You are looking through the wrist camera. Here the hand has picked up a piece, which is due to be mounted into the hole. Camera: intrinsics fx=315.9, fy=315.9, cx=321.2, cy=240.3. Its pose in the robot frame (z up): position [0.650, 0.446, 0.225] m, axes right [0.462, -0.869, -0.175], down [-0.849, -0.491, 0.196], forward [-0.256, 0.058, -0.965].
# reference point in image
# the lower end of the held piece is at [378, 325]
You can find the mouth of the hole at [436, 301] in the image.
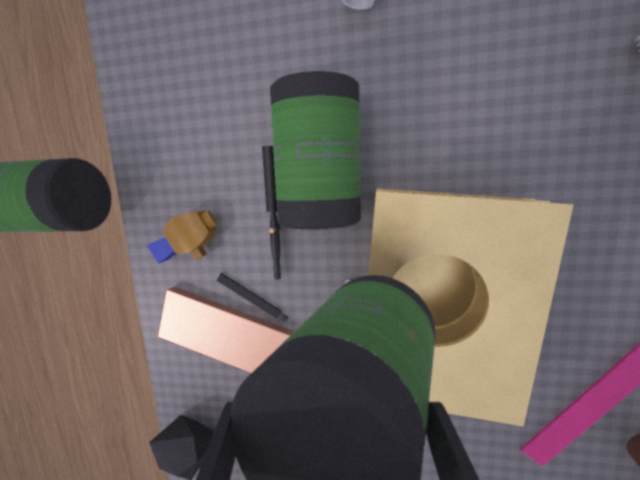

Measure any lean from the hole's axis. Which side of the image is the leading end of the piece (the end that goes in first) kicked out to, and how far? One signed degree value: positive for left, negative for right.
-11°

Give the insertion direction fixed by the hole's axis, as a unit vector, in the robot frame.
[0.00, 0.00, -1.00]

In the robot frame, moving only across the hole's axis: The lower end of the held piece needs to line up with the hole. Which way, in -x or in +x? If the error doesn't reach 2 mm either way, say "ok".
+x

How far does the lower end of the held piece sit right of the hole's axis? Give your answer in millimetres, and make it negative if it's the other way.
-31.7

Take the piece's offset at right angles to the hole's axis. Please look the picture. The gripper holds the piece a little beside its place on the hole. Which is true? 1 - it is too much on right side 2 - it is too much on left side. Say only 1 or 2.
2

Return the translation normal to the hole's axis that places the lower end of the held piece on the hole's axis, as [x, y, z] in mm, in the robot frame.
[16.3, -28.1, 0.0]

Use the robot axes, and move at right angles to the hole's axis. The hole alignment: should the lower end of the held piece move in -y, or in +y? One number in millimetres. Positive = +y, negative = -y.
-28.1

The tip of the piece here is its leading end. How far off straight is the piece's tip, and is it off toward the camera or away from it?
4°, away from the camera

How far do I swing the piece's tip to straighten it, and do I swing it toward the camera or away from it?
4°, toward the camera

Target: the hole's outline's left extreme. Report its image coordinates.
[387, 310]

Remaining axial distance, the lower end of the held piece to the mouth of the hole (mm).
33.7 mm

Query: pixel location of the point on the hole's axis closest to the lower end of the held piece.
[448, 329]

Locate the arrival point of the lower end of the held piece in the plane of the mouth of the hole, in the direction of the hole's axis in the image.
[378, 299]
